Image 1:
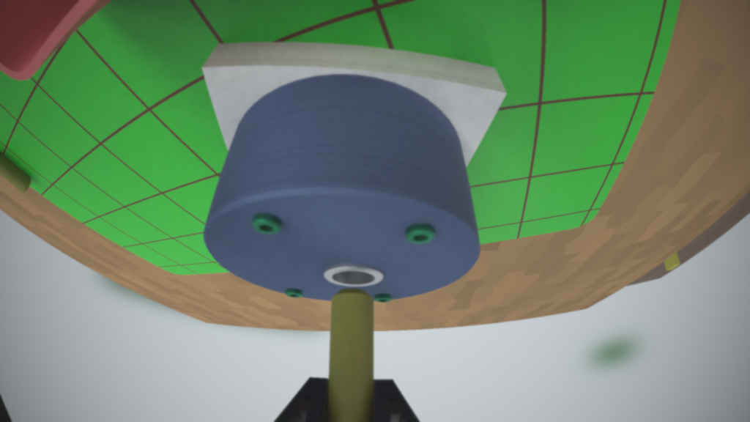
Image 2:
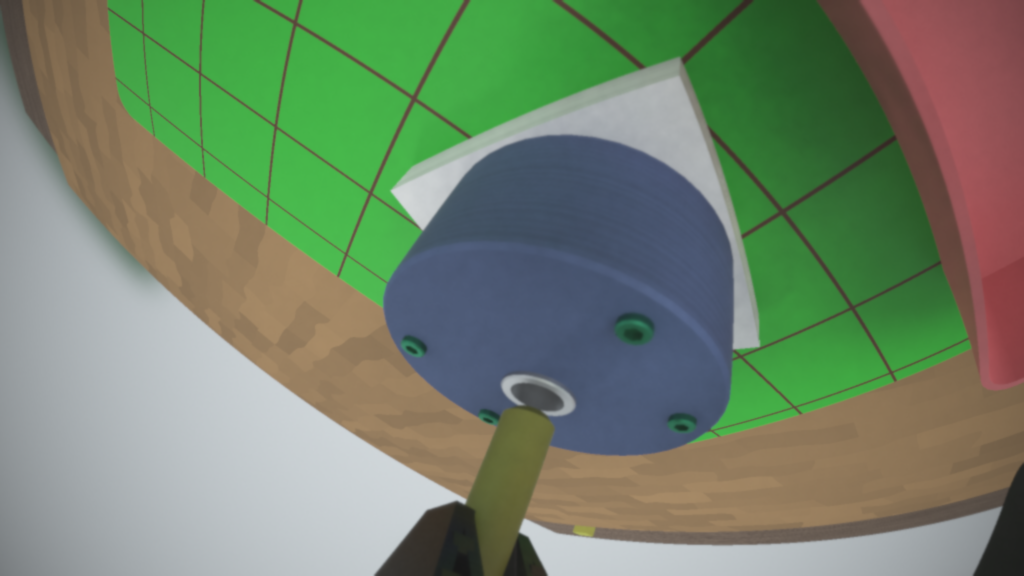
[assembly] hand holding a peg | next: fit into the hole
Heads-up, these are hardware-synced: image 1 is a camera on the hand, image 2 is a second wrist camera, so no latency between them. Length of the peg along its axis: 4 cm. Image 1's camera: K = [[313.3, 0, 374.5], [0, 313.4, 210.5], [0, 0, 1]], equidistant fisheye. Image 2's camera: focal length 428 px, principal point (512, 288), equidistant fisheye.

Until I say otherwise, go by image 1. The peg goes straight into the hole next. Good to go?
Yes. It's lined up and straight, so guide it straight in.
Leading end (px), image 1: (352, 292)
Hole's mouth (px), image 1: (353, 278)
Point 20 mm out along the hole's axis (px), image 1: (351, 348)
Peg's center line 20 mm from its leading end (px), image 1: (351, 363)
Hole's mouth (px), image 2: (537, 397)
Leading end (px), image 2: (531, 414)
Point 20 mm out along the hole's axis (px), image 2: (505, 482)
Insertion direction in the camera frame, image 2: [0.34, -0.72, 0.60]
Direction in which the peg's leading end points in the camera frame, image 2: [0.33, -0.72, 0.60]
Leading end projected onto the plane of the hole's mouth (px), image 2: (537, 397)
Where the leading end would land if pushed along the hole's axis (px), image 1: (353, 278)
